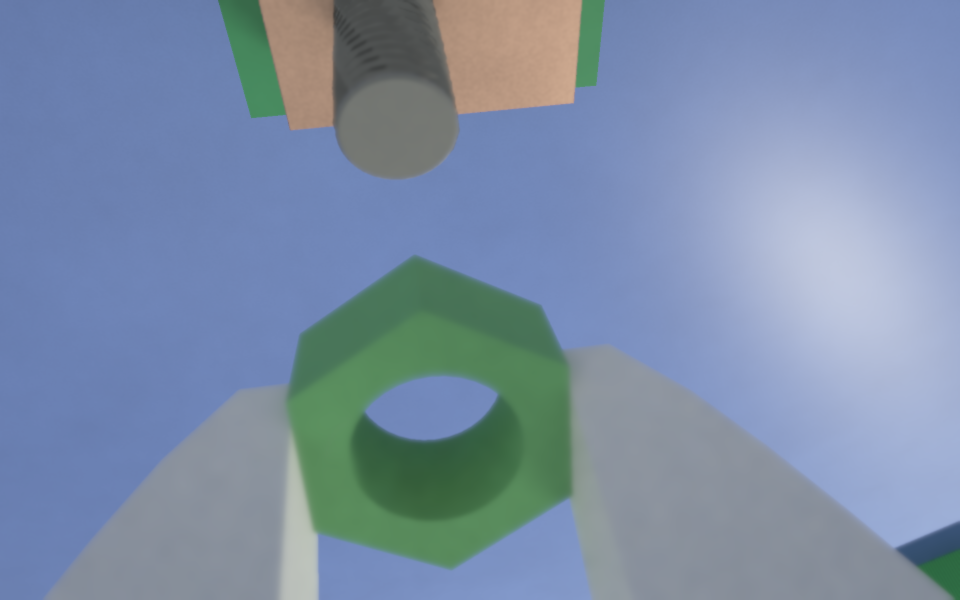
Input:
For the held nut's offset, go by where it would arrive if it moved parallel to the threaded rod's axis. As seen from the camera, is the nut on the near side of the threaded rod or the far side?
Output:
far
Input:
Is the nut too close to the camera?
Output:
No.
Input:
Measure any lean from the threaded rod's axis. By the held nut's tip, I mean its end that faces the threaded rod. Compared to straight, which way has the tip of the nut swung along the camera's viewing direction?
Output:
Away from the camera
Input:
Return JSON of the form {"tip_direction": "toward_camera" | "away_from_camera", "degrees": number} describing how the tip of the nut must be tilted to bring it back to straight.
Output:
{"tip_direction": "toward_camera", "degrees": 21}
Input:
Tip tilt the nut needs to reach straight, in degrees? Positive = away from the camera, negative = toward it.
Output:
-21°
